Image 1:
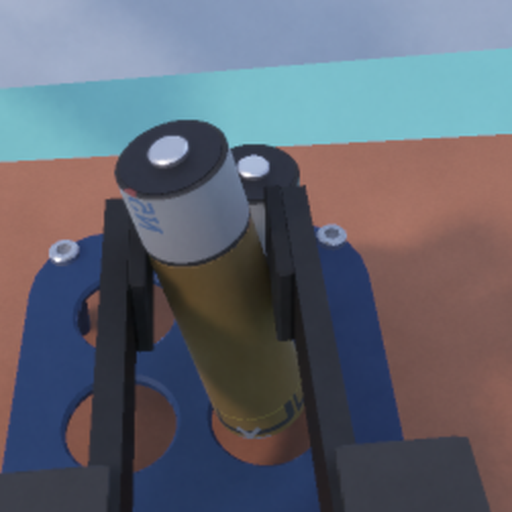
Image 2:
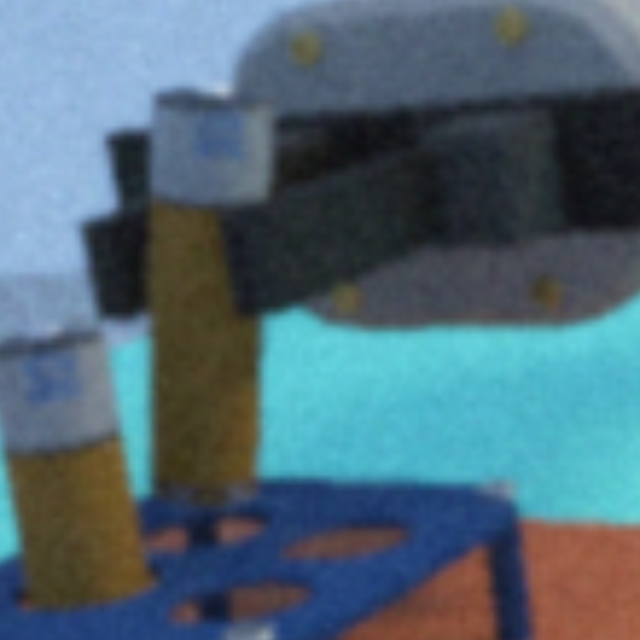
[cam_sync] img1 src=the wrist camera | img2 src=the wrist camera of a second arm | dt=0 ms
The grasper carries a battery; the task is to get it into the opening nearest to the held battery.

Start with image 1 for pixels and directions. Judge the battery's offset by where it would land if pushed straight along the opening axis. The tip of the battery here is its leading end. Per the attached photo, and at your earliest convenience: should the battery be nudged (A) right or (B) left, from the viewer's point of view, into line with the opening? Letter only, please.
A
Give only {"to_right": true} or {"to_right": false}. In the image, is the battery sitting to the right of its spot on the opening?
{"to_right": false}
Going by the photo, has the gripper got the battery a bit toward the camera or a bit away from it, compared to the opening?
A bit toward the camera, 1.0 mm.
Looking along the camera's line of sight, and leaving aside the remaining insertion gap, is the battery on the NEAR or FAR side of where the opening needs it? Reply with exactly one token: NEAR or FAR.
NEAR
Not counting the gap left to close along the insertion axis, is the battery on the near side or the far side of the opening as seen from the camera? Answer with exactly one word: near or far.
near
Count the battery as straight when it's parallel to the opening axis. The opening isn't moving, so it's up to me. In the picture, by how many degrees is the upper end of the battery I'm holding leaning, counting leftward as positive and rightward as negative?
11.9°
